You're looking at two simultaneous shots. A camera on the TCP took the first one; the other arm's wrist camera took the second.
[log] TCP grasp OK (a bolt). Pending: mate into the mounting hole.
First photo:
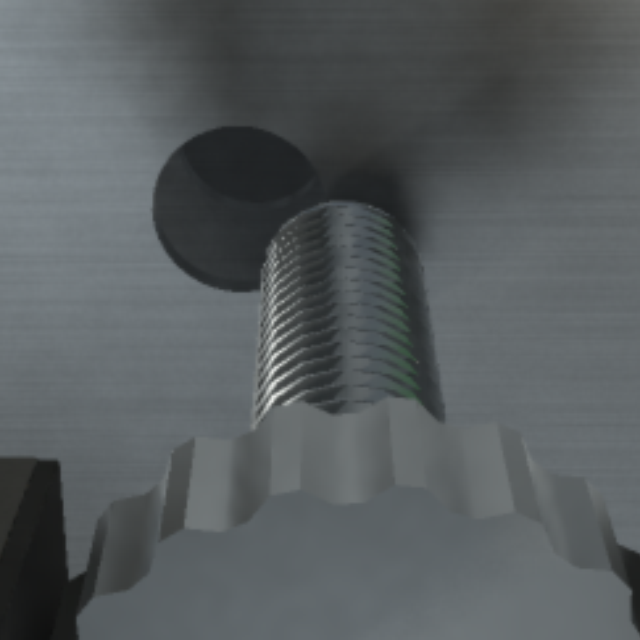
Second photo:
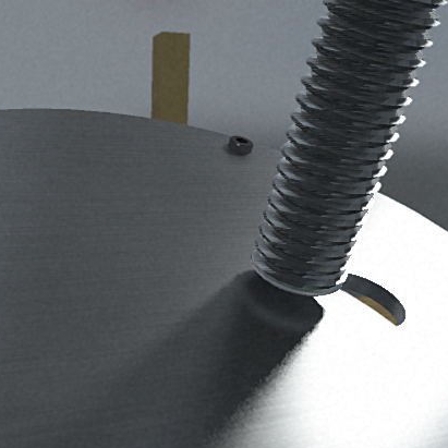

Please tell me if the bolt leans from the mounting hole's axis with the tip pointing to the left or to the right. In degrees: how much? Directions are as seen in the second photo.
Right, 2°
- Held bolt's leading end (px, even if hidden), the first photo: [342, 274]
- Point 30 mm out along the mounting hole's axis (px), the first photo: [221, 301]
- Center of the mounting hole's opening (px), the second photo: [357, 298]
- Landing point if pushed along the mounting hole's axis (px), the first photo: [342, 265]
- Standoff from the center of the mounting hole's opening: 3 mm
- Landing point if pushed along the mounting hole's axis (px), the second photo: [291, 284]
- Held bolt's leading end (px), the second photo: [296, 272]
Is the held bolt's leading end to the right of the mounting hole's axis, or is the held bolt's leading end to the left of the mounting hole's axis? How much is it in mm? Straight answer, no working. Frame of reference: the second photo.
Left, 14 mm
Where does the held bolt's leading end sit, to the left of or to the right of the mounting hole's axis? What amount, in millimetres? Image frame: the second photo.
Left, 14 mm
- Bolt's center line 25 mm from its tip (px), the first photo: [345, 362]
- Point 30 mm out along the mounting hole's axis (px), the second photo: [416, 164]
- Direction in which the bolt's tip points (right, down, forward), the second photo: [-0.21, 0.78, 0.58]
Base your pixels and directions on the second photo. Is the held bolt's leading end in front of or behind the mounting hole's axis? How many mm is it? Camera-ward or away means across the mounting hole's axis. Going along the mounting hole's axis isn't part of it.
In front, 4 mm
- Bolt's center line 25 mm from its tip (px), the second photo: [334, 154]
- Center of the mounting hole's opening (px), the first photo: [239, 210]
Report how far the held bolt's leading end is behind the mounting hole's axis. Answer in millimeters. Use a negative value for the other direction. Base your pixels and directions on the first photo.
6
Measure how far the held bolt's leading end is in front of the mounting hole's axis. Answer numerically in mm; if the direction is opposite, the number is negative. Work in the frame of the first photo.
-6
